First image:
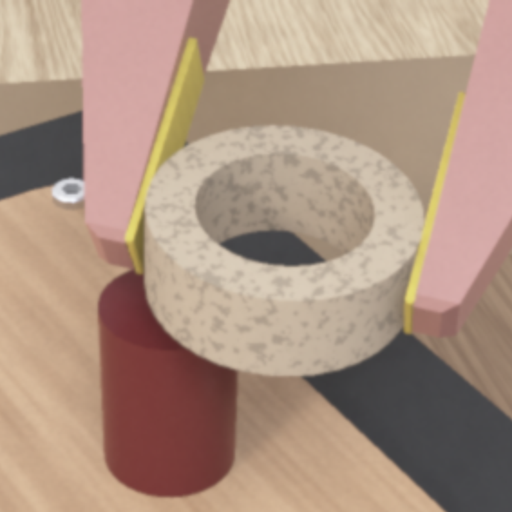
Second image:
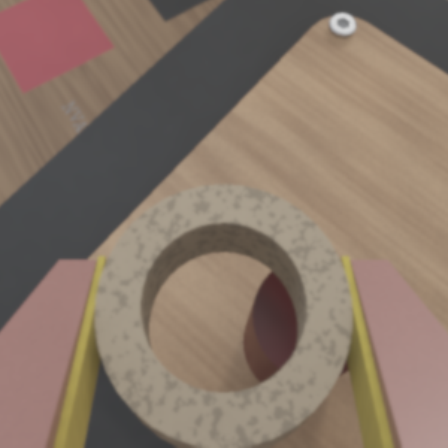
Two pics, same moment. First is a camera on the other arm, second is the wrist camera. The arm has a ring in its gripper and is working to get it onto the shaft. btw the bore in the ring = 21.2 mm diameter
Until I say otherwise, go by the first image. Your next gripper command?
Swing the ring's top 4.1° away from the camera, pivoting on its leading end. Shift the ring 13.5 mm left and 1.5 mm away from the camera. Then guide it straight on.
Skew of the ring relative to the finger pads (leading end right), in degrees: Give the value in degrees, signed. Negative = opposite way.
0.0
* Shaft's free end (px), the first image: [169, 305]
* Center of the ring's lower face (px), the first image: [279, 284]
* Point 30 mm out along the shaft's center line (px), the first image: [168, 90]
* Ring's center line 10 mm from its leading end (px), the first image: [284, 219]
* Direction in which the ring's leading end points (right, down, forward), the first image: [-0.06, 0.68, 0.73]
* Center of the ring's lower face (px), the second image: [223, 324]
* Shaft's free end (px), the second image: [311, 316]
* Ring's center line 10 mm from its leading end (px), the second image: [223, 305]
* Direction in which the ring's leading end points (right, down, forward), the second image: [0.00, 0.57, 0.82]
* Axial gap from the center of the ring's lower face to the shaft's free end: 4.8 mm
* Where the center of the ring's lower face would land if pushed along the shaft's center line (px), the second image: [222, 330]
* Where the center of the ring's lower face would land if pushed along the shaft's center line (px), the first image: [277, 315]
